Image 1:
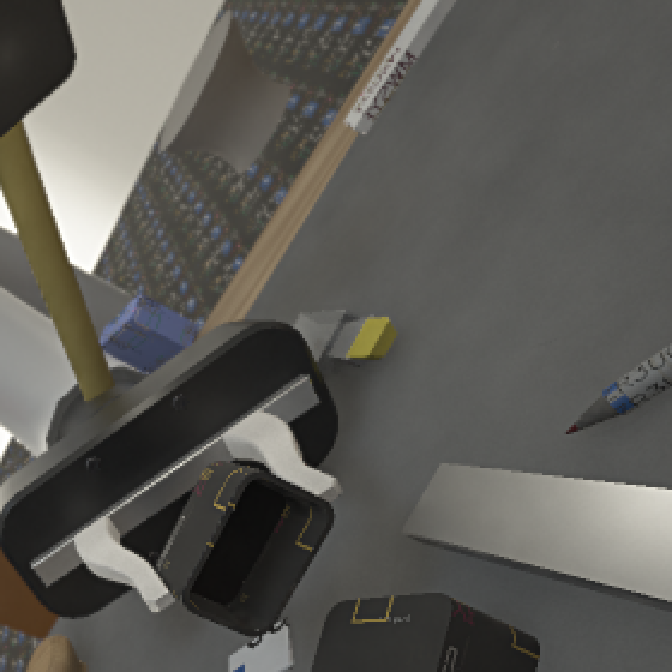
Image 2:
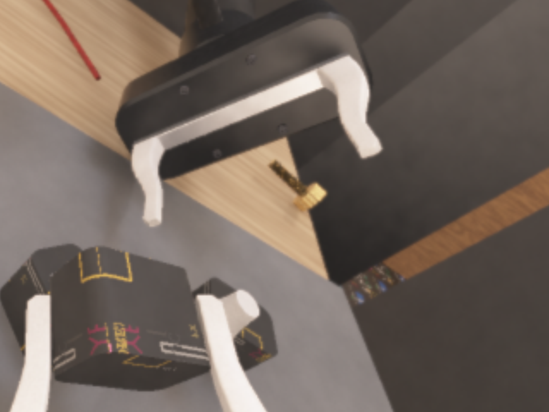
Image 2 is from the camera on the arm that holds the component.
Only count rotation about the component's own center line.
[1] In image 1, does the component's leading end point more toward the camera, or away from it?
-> toward

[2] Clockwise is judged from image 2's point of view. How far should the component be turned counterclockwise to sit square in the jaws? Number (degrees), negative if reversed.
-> +30.9

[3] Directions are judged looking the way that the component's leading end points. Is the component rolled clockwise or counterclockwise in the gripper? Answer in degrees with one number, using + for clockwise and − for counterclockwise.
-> +30.9

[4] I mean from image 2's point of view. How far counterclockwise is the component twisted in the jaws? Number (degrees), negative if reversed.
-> -30.9

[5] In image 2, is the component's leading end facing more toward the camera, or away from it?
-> away
